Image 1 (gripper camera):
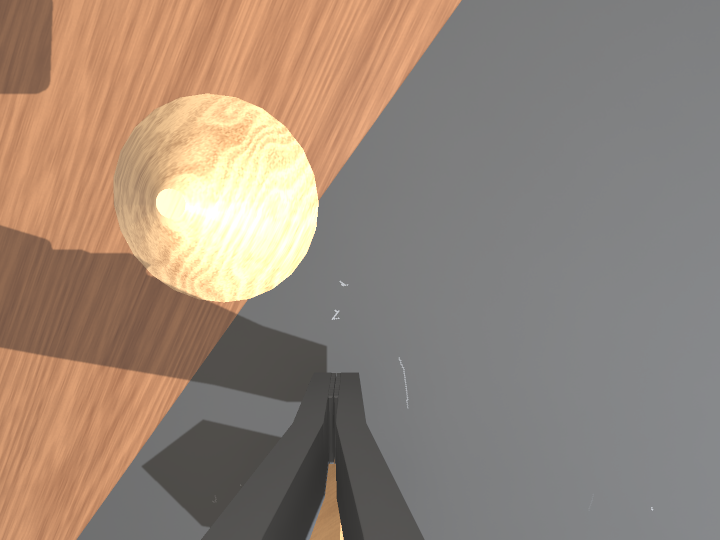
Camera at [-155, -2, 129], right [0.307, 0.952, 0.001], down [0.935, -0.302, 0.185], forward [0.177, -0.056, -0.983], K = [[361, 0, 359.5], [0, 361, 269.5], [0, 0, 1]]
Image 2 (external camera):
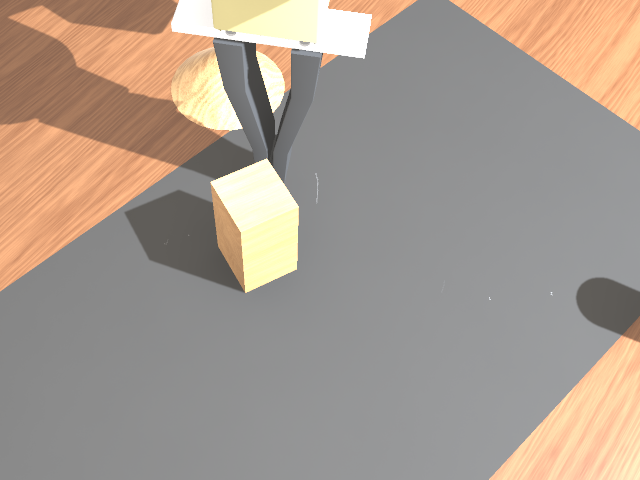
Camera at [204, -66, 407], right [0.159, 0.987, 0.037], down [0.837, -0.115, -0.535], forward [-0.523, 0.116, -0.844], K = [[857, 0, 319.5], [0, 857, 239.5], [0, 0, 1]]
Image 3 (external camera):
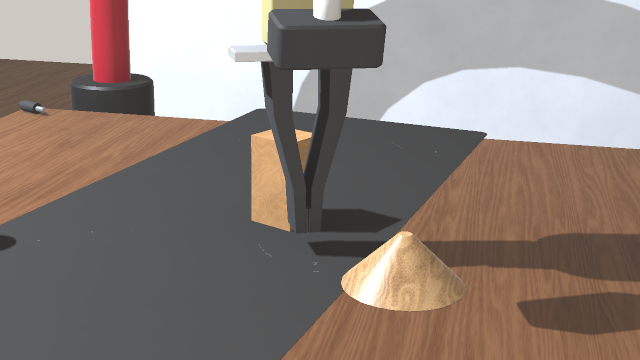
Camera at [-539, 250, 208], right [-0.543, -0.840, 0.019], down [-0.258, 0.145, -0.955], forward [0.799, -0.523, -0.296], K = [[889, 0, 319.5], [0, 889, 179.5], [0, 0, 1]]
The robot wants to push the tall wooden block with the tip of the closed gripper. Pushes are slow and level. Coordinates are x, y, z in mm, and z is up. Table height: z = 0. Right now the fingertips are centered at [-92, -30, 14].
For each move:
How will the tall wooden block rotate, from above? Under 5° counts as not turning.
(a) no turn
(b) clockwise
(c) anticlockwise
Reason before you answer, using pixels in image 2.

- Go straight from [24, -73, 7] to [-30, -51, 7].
Center of mass: [255, 227]
Path: [220, 367] to [251, 270]
The line of the push goes through the center of mass.
That leaves almost no lever to turn it.
Answer: a
